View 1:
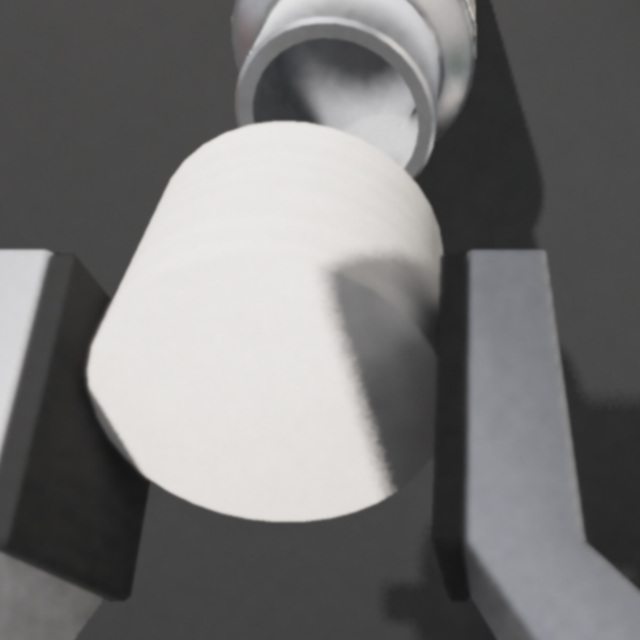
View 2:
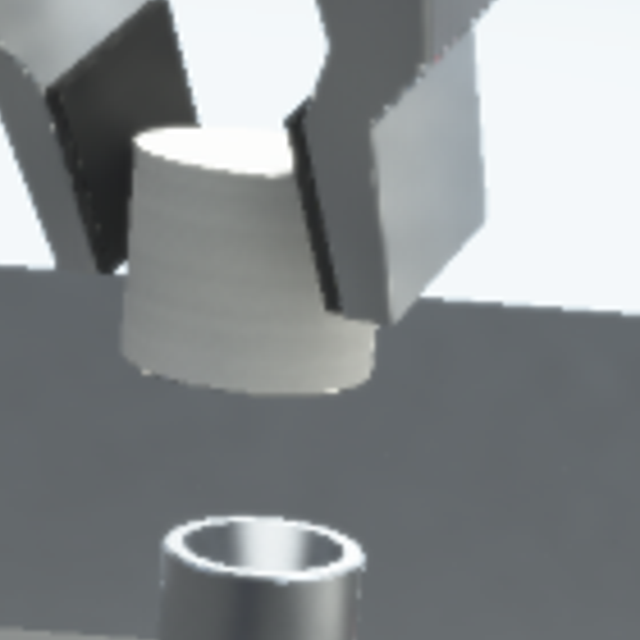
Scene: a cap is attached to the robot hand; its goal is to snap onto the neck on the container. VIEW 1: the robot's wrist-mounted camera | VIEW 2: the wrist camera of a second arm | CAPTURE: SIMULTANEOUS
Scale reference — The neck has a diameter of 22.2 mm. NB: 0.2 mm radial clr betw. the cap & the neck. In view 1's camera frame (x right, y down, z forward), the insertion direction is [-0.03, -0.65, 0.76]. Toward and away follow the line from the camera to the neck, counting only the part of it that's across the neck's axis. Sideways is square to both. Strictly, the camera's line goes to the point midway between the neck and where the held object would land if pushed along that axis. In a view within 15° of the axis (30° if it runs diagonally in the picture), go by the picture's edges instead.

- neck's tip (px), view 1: (336, 122)
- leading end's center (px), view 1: (303, 254)
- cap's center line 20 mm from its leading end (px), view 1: (277, 389)
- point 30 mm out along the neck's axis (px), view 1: (295, 265)
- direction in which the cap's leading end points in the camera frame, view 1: [-0.07, -0.65, 0.76]
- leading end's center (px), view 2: (245, 361)
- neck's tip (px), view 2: (263, 545)
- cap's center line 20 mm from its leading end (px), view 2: (263, 171)
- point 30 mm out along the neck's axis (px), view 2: (283, 274)
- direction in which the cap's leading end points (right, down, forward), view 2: [-0.09, 0.91, 0.40]
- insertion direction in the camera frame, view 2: [-0.07, 0.93, 0.37]
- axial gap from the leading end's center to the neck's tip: 21 mm
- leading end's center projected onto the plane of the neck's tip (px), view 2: (232, 551)
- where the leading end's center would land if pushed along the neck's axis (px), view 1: (329, 157)
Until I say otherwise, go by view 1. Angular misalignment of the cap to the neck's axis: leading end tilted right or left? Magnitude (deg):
left, 2°
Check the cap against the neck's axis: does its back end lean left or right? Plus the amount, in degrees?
right, 2°
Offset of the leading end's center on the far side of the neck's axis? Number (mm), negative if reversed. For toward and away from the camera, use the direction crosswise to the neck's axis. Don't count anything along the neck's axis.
+4
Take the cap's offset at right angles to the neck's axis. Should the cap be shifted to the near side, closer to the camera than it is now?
Yes
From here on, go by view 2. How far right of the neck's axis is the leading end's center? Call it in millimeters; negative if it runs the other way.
-3
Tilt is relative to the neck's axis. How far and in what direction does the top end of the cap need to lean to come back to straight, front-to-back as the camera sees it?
2° away from the camera
